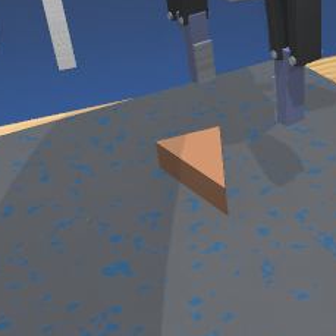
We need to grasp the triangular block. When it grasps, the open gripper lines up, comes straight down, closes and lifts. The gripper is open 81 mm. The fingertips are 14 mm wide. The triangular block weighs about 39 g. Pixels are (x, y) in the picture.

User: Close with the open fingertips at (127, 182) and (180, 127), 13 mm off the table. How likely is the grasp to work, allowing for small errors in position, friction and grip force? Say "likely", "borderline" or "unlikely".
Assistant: borderline
